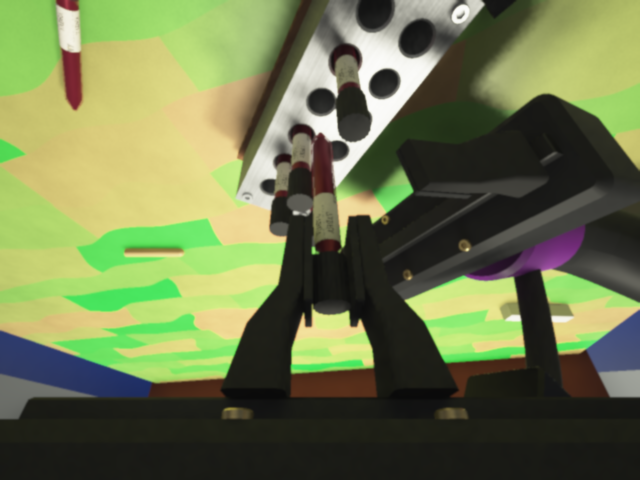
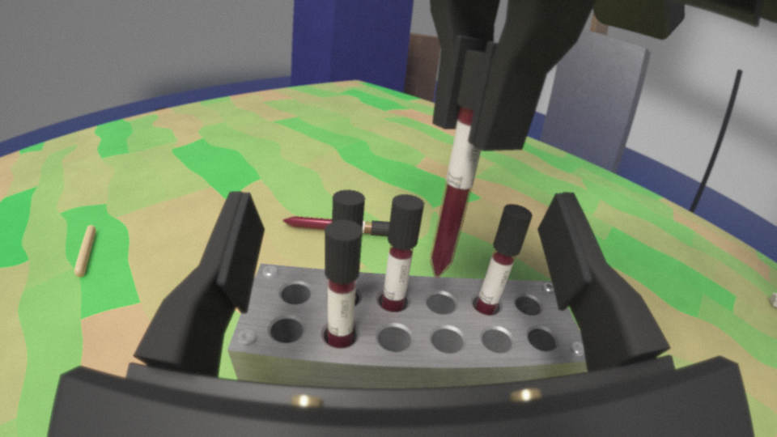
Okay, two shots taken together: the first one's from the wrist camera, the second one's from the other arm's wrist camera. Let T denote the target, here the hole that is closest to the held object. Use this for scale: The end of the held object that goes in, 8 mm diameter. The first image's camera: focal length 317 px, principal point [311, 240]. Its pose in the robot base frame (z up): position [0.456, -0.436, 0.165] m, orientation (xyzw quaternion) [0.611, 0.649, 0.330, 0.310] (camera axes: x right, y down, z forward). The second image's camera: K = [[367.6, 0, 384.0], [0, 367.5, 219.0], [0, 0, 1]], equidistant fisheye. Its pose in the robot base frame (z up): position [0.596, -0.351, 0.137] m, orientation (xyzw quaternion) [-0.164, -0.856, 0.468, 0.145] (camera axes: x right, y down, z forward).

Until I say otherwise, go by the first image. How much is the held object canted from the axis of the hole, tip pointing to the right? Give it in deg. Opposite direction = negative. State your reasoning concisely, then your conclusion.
Tip at [320, 134]
50 mm back along its center line: [327, 233]
If it were straight, that would be at [323, 233]
The difference has a component of 3.8 px to the right
At about 3.28 px/mm, that's 3.8 / 3.28 = 1.2 mm
Its rear end leans asin(1.2 / 50) = 1° that way, so its tip points to the left
Answer: -1
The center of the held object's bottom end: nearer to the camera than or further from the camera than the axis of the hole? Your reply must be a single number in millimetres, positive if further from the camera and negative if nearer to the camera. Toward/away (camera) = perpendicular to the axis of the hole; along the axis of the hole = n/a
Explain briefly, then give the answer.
The first image: tip at [320, 134], hole at [321, 102]
The second image: tip at [436, 276], hole at [441, 302]
Let g be the gap along the axis, d the offset away from the first image's camera, and s the offset to the right in the first image
s ≈ -0.8 mm
In the first image it looks 11.4 mm out along the axis: 0.51 g + 0.86 d = 11.4
In the second image it looks 8.2 mm out along the axis: 0.74 g - 0.51 d - 0.45 s = 8.2
Solving: g = 14.0 mm, d = 4.9 mm
Answer: 4.9
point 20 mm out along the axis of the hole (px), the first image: [322, 132]
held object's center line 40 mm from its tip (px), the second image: [461, 171]
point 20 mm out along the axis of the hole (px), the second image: [452, 260]
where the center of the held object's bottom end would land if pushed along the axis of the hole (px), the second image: [429, 305]
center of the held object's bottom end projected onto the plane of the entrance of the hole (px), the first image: [319, 113]
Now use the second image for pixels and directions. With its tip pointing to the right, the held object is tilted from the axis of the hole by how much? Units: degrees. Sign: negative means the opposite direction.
-1
